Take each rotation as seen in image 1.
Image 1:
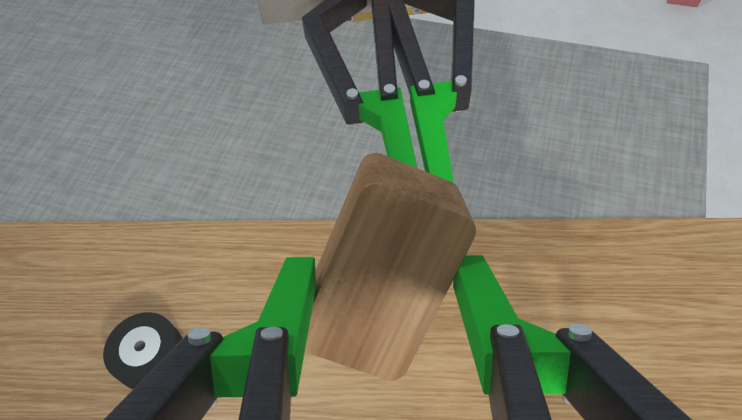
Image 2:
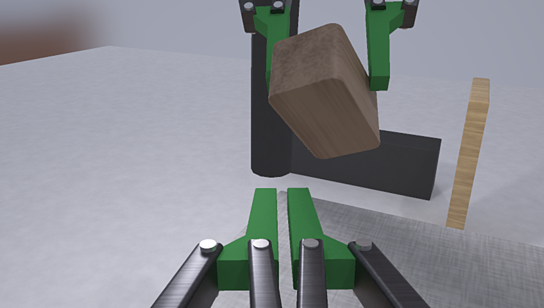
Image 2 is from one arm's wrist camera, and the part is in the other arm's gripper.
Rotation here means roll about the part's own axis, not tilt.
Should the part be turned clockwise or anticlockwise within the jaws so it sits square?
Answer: anticlockwise
